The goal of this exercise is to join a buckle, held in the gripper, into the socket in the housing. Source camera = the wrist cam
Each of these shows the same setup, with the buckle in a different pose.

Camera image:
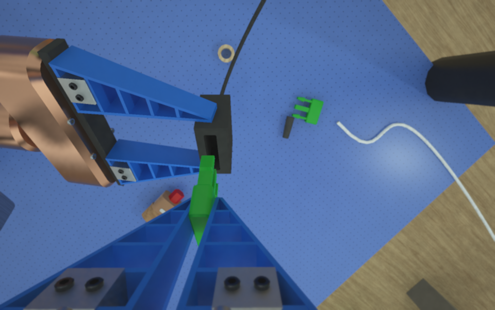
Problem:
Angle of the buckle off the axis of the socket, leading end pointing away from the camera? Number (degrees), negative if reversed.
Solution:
0

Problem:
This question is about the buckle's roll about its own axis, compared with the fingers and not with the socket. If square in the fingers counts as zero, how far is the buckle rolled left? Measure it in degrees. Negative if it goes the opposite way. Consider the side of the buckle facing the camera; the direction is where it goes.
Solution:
0

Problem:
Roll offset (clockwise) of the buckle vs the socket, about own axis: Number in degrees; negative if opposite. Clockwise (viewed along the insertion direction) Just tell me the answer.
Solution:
0

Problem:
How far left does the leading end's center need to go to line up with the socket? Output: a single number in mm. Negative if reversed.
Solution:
0

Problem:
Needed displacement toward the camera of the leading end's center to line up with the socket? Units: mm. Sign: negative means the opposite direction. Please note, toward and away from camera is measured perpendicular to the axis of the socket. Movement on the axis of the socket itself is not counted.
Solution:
0

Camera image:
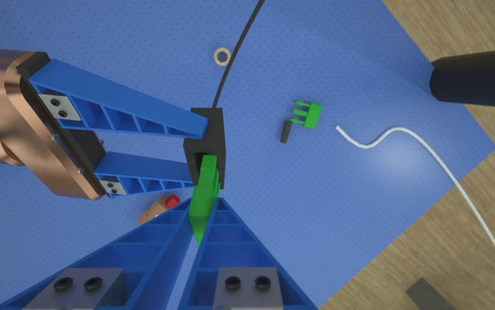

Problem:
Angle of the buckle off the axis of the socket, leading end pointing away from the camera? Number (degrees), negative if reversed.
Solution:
-1

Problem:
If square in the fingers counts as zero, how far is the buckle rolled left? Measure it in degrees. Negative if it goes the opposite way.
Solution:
0

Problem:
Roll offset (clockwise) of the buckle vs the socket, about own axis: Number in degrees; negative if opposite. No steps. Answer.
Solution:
0

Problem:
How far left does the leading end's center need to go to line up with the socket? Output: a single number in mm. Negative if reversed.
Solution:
+6

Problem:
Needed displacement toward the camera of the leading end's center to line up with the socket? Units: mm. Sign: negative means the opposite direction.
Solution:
-4

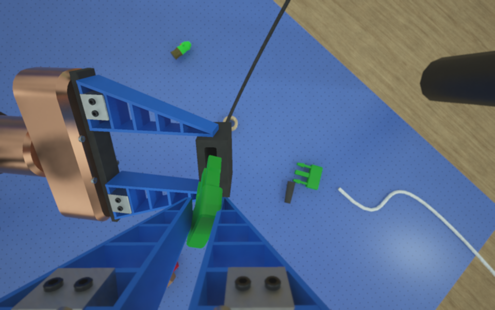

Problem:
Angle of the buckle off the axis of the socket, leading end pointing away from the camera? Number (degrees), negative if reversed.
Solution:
-20

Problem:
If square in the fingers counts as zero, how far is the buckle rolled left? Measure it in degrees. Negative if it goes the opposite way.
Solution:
-20

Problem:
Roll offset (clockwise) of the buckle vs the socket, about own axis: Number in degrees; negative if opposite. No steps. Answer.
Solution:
+20

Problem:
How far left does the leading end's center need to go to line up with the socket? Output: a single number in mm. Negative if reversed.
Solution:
-1

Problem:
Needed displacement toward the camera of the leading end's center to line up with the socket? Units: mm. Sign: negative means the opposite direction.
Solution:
-6

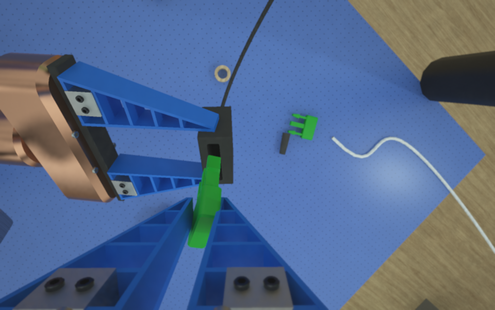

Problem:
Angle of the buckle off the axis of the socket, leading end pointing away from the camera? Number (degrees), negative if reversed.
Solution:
-5

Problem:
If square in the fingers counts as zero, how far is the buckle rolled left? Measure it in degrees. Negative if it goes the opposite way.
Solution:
-18

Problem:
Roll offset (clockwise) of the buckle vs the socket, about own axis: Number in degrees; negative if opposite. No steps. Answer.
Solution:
+18

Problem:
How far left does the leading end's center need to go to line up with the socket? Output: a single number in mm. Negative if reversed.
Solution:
-3

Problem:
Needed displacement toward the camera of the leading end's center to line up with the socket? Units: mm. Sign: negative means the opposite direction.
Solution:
-5

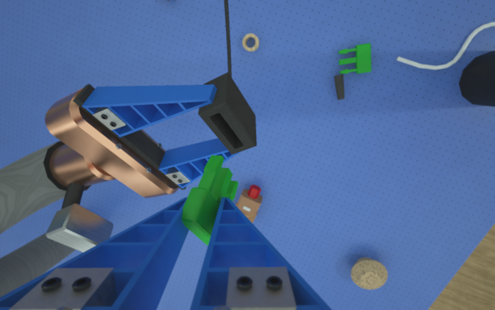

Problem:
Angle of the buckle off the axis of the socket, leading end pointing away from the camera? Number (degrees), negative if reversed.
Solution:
-10

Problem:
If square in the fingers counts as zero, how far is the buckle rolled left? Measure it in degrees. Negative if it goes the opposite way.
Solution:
+17

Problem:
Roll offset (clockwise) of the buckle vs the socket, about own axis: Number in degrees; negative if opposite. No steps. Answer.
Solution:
+12

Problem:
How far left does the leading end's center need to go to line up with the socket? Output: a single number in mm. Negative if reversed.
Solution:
0

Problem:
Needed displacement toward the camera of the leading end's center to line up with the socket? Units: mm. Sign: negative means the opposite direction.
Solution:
+2

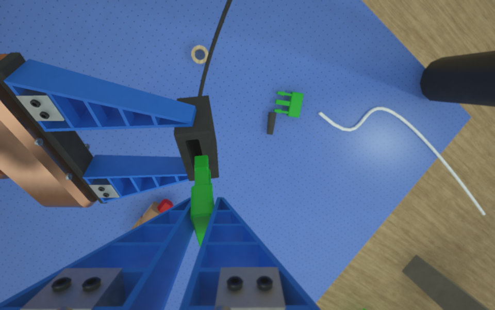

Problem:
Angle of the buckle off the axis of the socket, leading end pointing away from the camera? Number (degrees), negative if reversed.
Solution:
0

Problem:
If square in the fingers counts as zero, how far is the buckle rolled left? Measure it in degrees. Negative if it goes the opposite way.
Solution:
0

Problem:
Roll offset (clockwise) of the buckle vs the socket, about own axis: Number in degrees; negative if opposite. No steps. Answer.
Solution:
+2

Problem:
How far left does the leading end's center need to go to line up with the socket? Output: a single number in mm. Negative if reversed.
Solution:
+4

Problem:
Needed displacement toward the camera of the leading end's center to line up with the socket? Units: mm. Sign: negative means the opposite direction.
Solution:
+4

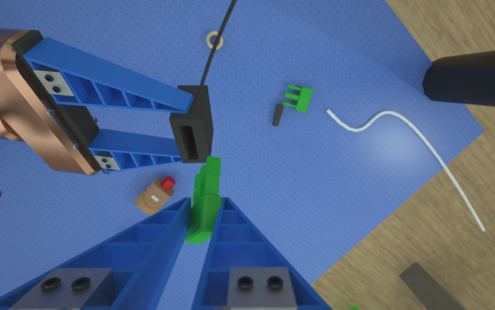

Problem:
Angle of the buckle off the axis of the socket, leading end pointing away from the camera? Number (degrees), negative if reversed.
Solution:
-12

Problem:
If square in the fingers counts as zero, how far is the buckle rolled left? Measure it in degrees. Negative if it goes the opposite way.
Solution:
-23

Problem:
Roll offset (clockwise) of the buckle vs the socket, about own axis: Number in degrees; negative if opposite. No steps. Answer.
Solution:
+23

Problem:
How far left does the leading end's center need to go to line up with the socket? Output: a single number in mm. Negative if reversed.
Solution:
+13

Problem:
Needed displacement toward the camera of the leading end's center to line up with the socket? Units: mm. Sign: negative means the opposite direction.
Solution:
-10

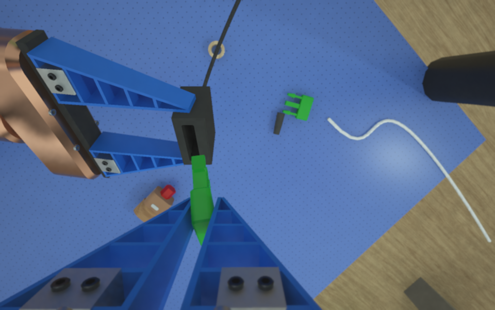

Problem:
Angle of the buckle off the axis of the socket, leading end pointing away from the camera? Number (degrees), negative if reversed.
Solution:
-4

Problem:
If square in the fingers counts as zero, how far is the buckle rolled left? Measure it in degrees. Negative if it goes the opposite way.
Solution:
-1

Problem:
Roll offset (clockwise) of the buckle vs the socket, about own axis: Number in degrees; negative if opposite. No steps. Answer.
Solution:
0

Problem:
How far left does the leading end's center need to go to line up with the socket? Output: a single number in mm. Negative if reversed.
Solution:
+9

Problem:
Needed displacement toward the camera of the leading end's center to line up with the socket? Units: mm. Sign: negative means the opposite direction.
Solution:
-3
